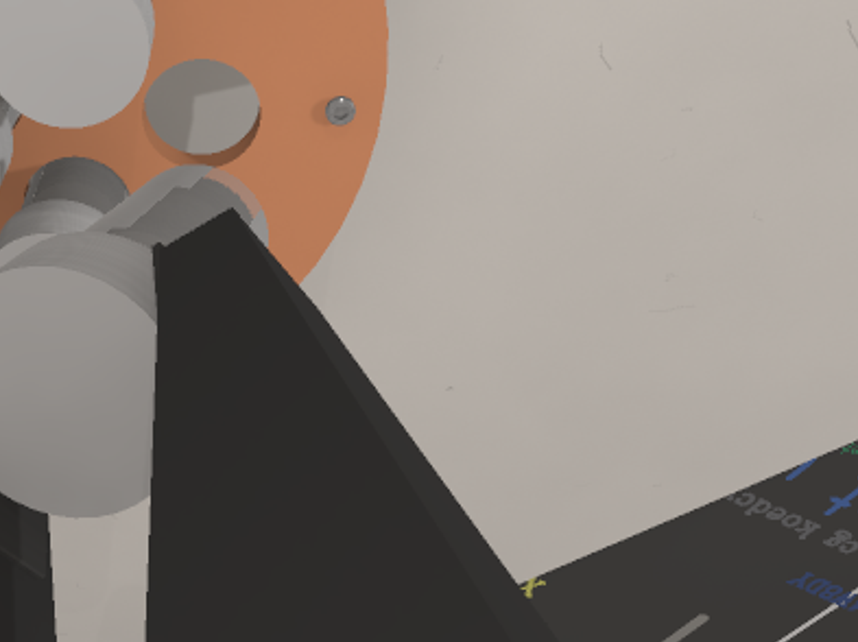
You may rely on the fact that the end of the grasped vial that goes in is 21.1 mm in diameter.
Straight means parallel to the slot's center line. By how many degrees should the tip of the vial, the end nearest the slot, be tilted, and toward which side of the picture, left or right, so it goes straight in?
12° to the left
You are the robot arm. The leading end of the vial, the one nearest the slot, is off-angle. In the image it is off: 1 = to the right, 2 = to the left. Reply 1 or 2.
1
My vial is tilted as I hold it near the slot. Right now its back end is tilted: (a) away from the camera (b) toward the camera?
b
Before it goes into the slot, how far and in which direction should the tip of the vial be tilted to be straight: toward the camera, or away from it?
14° toward the camera
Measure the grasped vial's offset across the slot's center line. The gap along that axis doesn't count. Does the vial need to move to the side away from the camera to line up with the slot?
Yes
